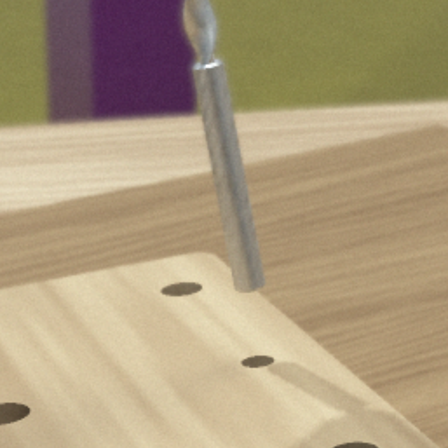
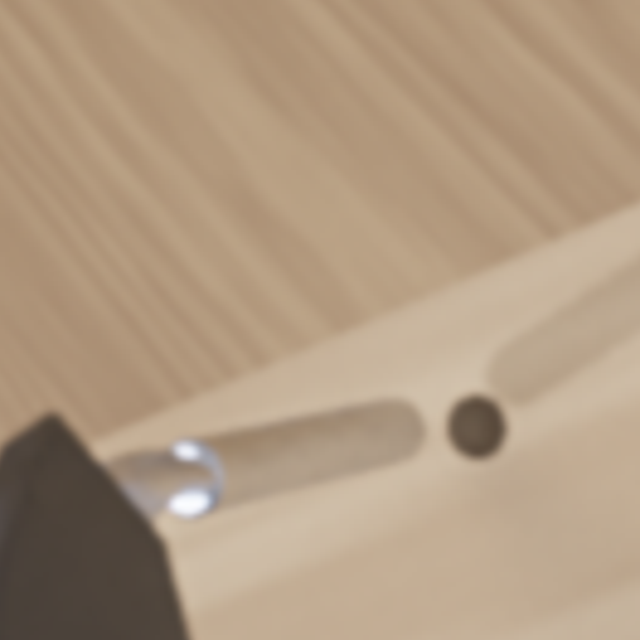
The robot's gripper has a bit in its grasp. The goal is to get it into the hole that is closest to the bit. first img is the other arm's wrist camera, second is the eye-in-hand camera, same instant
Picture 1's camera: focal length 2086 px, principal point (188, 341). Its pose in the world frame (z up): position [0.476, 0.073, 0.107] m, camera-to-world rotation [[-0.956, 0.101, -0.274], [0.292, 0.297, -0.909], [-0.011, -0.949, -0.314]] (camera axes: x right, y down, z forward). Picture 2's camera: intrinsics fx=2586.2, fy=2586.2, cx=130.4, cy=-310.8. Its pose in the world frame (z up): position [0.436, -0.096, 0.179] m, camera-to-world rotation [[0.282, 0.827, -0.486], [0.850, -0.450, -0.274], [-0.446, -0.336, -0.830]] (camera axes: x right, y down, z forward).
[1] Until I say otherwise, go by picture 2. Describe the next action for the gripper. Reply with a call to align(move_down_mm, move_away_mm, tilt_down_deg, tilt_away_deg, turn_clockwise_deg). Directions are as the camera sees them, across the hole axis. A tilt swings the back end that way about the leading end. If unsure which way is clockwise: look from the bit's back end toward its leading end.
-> align(-0.2, -2.0, -6, -4, 0)
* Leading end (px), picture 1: (250, 289)
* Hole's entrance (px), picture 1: (257, 361)
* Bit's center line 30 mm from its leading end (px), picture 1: (201, 29)
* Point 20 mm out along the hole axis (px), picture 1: (241, 193)
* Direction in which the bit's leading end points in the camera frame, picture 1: [0.19, 0.95, 0.27]
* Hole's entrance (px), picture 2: (476, 427)
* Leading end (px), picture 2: (398, 428)
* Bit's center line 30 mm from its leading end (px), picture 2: (149, 488)
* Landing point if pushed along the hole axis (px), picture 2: (443, 429)
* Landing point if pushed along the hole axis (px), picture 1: (257, 355)
